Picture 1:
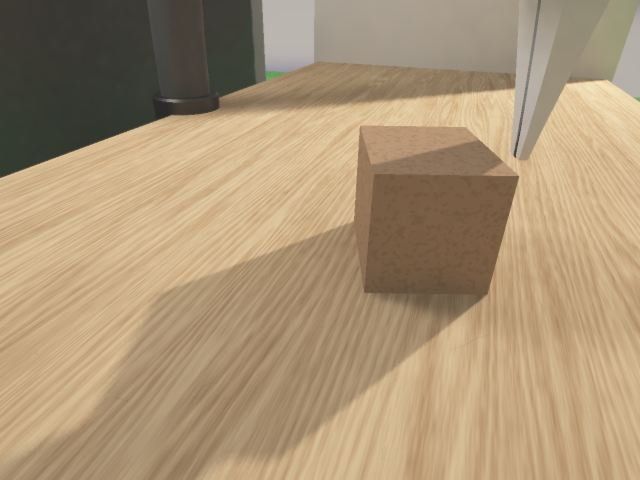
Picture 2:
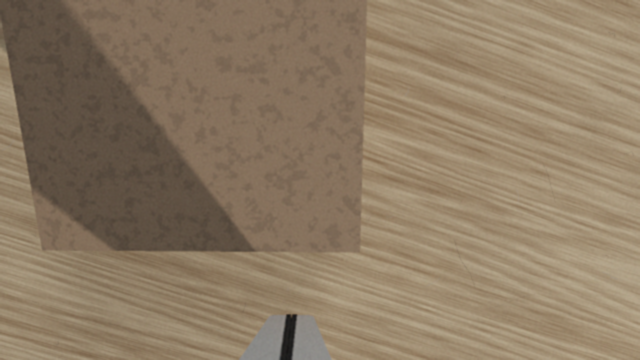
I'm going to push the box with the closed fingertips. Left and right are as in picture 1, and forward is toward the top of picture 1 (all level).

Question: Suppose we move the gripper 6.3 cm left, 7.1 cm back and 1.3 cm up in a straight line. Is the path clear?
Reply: No.
